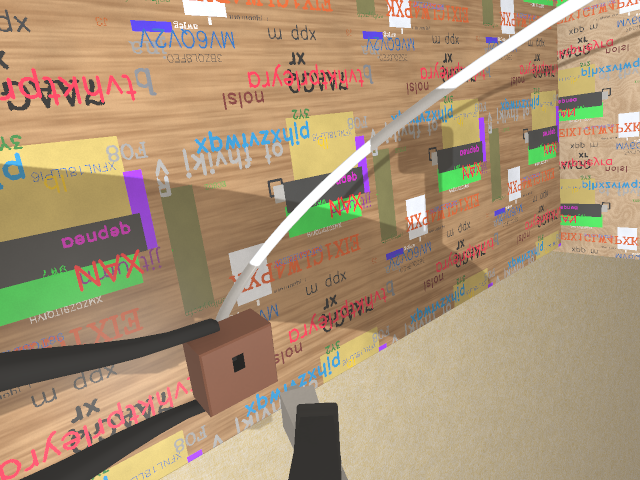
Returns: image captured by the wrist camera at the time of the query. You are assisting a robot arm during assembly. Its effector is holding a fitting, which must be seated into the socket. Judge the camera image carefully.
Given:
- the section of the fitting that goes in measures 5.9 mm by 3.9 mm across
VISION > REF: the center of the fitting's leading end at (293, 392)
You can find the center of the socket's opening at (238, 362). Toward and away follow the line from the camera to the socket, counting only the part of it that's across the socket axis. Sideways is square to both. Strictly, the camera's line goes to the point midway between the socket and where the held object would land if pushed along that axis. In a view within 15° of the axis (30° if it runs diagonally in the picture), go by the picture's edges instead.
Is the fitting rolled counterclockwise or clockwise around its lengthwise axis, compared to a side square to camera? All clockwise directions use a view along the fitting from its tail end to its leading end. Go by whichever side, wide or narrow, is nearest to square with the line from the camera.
clockwise
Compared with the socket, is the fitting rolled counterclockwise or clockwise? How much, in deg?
0°
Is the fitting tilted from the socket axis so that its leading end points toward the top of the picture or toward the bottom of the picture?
up
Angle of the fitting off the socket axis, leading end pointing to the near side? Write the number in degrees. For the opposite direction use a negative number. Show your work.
Leading end at (293, 392)
10 mm back along its center line: (301, 413)
If it were straight, that would be at (311, 408)
The difference has a component of 3.1 px to the near side
At about 2.04 px/mm, that's 3.1 / 2.04 = 1.5 mm
Its tail end leans asin(1.5 / 10) = 9° that way, so its leading end points to the far side
Answer: -9
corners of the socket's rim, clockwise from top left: (232, 358), (243, 352), (245, 367), (234, 372)
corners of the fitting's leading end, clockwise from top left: (286, 387), (298, 384), (299, 397), (288, 400)
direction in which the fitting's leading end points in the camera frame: [-0.30, -0.37, 0.88]
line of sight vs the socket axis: 42°
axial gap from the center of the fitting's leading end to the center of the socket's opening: 28.4 mm
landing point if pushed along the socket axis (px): (249, 354)
